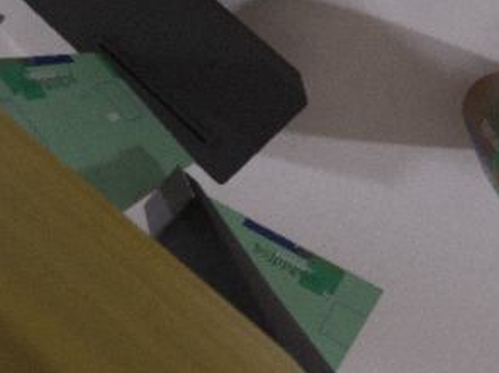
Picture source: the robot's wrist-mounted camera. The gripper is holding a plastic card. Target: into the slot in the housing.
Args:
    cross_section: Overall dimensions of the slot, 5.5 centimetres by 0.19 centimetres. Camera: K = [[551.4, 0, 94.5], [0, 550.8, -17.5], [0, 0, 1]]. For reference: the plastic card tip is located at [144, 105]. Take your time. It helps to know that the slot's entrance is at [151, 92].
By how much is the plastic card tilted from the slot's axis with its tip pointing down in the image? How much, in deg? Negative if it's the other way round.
9
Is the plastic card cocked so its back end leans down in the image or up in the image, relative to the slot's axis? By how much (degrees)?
9° up
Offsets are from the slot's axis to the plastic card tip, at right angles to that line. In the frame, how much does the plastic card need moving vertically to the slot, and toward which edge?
2.6 mm, toward the top edge
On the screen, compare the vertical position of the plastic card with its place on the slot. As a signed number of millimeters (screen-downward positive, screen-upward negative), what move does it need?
-2.6 mm
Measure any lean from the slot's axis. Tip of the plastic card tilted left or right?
Right
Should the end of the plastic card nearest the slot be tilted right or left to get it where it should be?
left
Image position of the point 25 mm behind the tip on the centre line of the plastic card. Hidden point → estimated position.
[115, 113]
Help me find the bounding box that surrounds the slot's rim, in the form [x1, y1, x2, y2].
[98, 42, 206, 143]
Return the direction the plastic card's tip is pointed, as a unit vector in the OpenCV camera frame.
[0.46, 0.08, 0.89]
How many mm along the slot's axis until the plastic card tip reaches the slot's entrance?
8.4 mm
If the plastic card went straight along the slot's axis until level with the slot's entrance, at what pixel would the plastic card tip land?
[148, 98]
